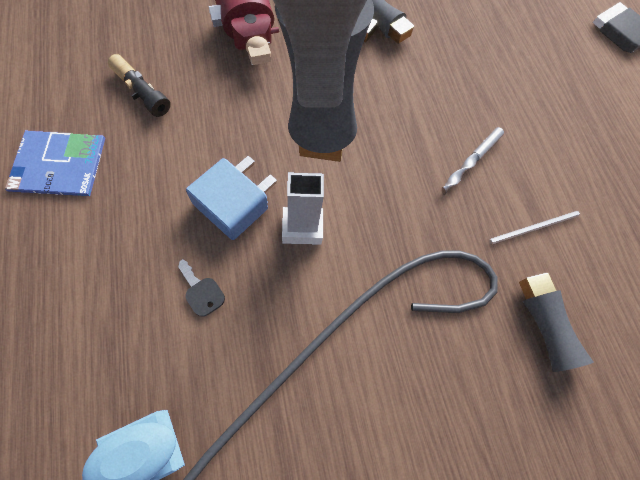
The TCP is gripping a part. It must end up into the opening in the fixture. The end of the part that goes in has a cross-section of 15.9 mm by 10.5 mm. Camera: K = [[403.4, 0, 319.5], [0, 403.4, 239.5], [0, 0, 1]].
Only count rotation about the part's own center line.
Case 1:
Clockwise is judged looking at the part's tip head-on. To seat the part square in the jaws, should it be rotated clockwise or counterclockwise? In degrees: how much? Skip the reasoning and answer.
Clockwise, 9°
